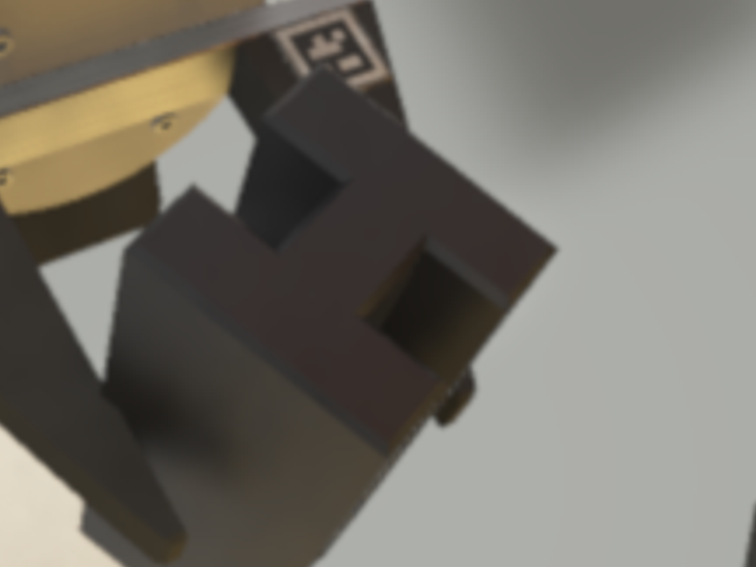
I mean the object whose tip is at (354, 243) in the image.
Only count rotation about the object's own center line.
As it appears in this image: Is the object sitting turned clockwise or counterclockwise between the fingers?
counterclockwise
